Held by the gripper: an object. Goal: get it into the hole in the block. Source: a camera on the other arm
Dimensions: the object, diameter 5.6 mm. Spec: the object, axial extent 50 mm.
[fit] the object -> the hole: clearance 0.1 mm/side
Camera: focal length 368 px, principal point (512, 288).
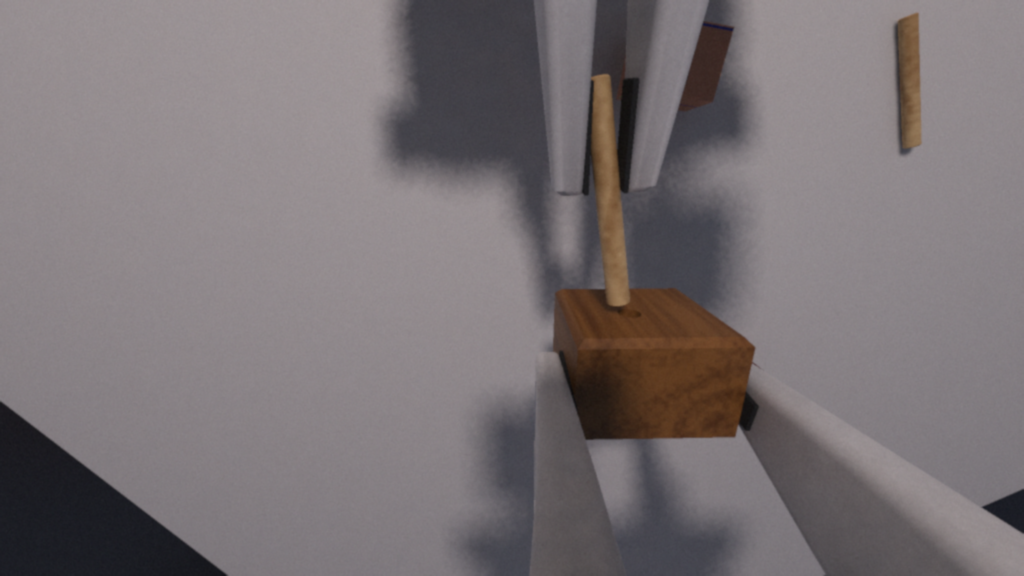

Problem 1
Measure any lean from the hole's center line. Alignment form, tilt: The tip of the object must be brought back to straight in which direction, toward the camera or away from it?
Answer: The tip must be brought back 4° toward the camera.
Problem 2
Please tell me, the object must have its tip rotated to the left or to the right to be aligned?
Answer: To the left.
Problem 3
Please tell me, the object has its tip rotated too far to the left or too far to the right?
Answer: Too far to the right.
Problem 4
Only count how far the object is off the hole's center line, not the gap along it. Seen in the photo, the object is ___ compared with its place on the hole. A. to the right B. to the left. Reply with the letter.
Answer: B
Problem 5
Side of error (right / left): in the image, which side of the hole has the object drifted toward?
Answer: Left
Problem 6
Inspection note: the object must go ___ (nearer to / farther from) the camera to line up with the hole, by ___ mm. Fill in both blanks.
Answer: Farther from, 1.8 mm
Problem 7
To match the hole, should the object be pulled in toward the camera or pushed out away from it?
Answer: Pushed out
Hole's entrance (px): (629, 313)
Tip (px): (618, 302)
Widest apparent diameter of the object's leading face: 23 px
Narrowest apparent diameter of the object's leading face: 9 px
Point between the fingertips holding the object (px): (602, 190)
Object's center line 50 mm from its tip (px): (596, 79)
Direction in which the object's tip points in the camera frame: [0.18, 0.93, 0.31]
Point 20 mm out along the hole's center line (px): (637, 234)
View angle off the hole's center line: 69 degrees
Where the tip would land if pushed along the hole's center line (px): (617, 314)
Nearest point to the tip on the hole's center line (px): (630, 301)
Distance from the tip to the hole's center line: 3.4 mm
